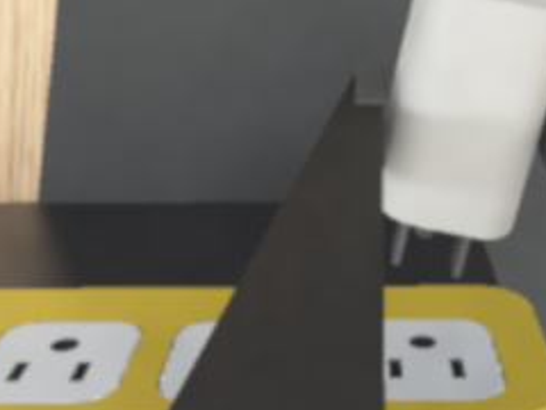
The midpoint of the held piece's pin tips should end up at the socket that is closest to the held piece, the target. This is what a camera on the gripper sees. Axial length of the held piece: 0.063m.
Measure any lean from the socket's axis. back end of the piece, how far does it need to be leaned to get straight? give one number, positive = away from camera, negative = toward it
+11.6°
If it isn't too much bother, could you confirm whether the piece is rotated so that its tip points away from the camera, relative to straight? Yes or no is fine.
Yes
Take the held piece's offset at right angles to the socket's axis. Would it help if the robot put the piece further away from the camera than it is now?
No
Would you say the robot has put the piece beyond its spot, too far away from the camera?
Yes
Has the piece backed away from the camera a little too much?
Yes
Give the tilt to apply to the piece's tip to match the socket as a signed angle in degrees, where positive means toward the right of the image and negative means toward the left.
+12.8°
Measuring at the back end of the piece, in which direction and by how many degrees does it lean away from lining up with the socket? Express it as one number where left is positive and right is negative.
-12.8°
